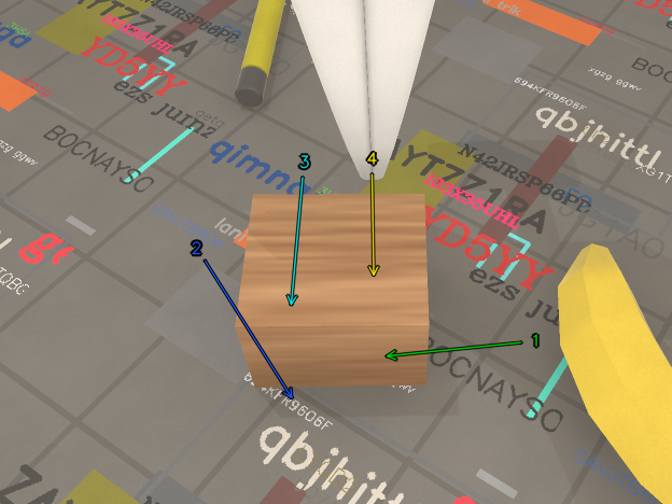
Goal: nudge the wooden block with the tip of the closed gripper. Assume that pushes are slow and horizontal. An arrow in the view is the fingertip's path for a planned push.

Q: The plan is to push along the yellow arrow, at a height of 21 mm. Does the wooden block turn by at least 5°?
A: Yes
